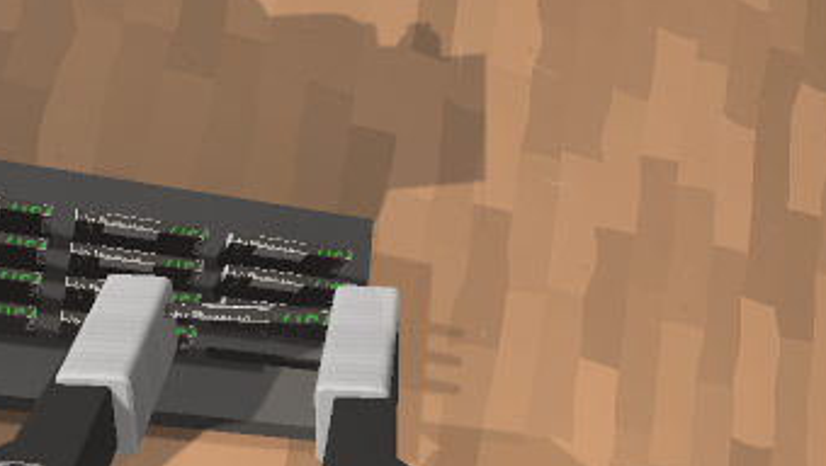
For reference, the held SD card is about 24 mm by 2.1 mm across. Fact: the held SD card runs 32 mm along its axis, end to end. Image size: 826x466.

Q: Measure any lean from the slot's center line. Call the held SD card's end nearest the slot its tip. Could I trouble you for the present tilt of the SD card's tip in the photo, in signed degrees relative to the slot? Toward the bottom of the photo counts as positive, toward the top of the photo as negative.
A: -13°
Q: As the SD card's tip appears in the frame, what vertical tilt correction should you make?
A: Tip tilted down
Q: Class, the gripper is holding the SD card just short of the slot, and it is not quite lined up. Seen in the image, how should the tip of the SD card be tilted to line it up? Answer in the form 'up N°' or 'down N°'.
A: down 13°
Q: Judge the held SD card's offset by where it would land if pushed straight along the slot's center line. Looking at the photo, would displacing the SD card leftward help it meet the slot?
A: No
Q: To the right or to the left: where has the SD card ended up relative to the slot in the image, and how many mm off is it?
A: To the left, 5.6 mm
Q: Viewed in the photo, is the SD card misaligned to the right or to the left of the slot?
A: Left
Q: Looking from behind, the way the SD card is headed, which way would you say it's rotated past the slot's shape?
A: Counterclockwise.
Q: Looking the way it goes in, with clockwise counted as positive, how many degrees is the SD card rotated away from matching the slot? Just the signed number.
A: -3
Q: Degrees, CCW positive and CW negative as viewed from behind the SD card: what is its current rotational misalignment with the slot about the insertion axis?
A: 3°
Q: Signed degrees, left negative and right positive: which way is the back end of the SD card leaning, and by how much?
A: -17°
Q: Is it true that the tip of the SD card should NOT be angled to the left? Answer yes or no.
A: no
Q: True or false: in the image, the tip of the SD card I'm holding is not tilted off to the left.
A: True
